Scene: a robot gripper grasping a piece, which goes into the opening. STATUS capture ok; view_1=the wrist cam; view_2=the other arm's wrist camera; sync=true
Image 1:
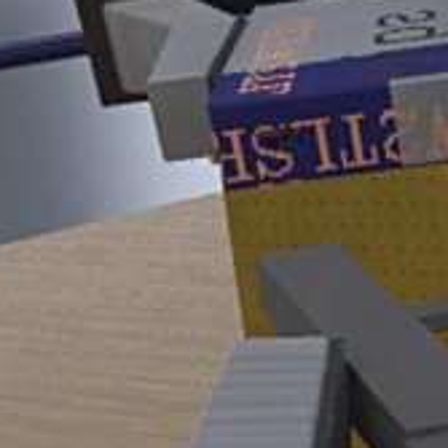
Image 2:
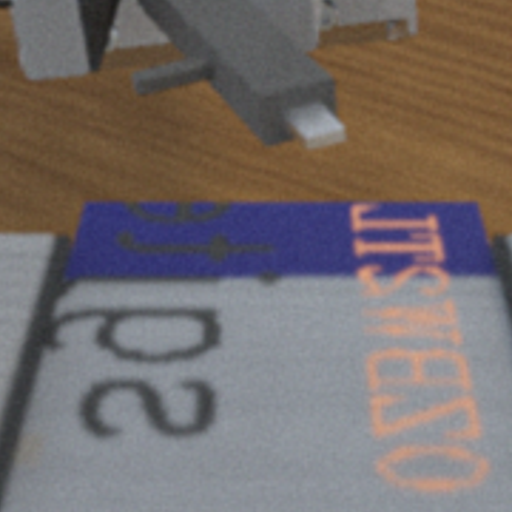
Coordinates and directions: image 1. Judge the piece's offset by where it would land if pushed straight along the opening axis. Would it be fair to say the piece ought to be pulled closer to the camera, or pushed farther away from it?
pulled
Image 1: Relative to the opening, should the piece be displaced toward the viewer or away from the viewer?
Toward the viewer
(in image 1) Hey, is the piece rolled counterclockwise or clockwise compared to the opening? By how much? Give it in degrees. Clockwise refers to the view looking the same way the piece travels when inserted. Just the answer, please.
clockwise, 6°
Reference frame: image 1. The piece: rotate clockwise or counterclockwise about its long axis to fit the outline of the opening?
counterclockwise
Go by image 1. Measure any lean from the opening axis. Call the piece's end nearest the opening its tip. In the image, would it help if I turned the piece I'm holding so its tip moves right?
Yes
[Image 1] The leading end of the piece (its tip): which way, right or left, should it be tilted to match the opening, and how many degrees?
Right, 18°
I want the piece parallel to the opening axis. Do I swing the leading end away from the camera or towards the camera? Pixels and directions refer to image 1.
towards
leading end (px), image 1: [280, 257]
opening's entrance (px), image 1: [281, 137]
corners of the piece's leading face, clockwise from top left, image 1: [259, 253], [300, 247], [301, 260], [261, 266]
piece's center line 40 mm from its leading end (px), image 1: [424, 414]
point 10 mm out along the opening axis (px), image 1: [272, 166]
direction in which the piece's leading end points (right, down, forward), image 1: [-0.36, -0.38, 0.85]
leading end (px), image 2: [326, 139]
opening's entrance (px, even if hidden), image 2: [369, 255]
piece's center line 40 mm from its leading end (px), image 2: [190, 2]
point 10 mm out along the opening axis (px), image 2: [362, 200]
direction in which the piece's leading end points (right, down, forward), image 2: [0.37, 0.50, -0.78]
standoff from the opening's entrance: 29.6 mm
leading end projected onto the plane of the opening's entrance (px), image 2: [336, 286]
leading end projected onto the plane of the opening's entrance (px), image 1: [307, 156]
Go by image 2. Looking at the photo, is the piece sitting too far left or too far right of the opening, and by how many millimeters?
Too far left, 2.6 mm
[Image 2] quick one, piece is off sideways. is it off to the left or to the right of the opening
to the left
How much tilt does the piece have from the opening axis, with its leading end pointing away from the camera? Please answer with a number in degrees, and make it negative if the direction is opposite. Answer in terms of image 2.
+5
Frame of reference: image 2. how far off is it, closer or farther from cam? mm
farther, 2.3 mm
